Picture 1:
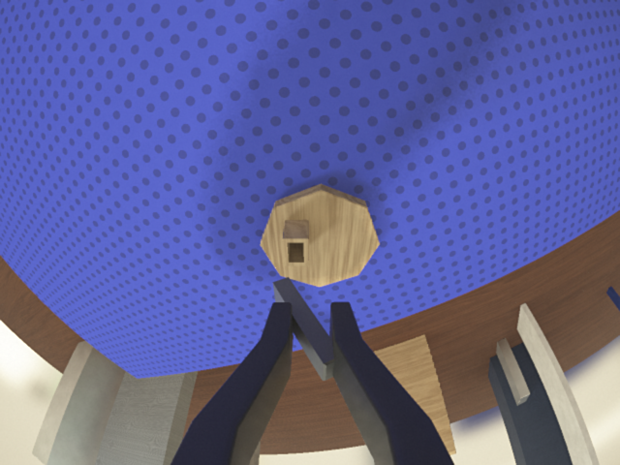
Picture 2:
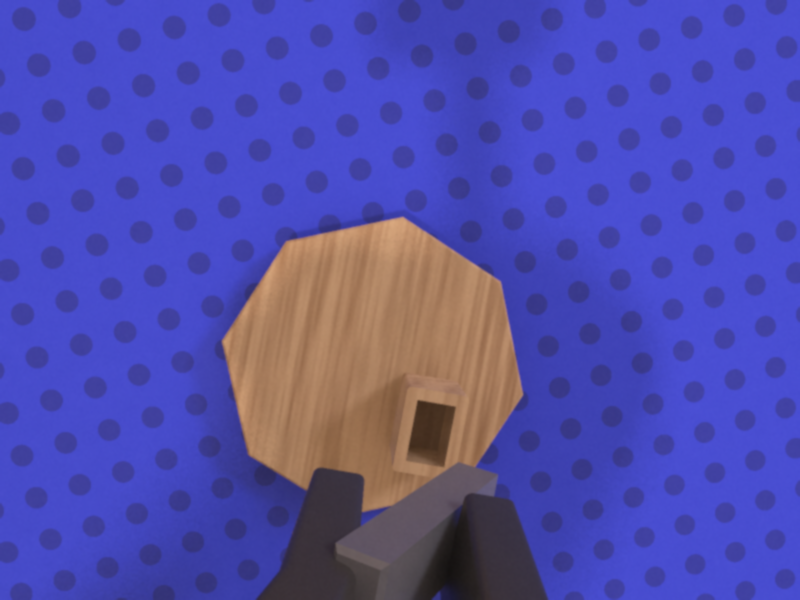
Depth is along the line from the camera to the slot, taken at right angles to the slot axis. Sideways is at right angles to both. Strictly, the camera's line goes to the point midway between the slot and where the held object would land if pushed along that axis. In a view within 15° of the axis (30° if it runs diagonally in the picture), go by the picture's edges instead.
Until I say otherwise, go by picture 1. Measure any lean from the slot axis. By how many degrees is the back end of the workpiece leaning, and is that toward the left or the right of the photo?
26°, toward the right.
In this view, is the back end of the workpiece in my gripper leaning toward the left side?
No
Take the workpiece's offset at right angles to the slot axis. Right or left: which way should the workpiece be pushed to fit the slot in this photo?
It should be pushed to the right.
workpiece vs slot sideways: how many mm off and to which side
6.8 mm, left
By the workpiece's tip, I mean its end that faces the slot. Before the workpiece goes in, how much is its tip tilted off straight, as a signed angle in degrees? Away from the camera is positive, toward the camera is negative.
+5°
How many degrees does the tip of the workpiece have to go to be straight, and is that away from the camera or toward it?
5°, toward the camera
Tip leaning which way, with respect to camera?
Away from the camera.
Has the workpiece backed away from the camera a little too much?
No
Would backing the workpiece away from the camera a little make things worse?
No
